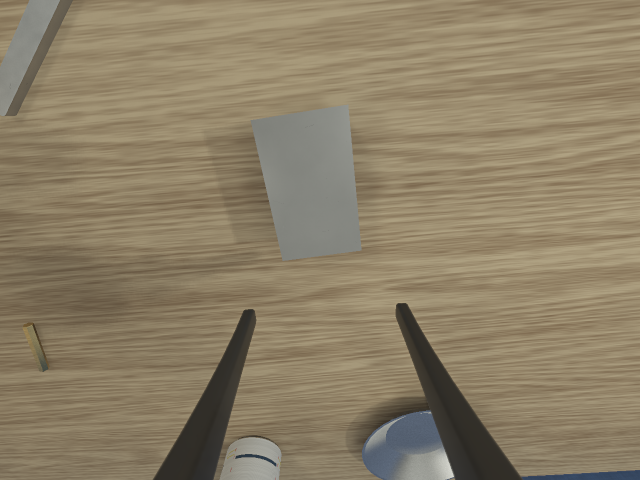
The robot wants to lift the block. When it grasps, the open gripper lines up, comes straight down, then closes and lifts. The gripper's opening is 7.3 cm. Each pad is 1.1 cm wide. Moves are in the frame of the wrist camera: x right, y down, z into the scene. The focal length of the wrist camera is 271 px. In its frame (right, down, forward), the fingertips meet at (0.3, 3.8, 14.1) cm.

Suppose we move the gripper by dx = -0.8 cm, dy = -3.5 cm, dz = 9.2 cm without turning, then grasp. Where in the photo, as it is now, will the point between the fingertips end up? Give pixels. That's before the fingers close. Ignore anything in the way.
(314, 243)

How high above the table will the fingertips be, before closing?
1.5 cm

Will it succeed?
No.

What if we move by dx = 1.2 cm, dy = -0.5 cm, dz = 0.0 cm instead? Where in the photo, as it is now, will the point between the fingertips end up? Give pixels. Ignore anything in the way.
(347, 303)

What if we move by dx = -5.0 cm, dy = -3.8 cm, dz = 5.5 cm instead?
(254, 240)

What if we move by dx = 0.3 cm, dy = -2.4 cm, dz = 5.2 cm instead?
(328, 259)

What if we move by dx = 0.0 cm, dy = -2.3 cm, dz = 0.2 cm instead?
(325, 269)
